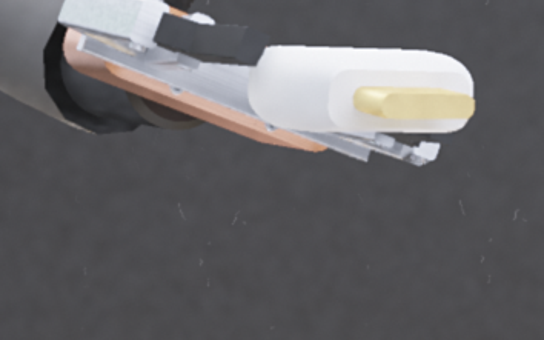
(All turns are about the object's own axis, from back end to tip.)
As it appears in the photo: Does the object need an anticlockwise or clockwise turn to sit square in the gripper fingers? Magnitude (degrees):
19° clockwise
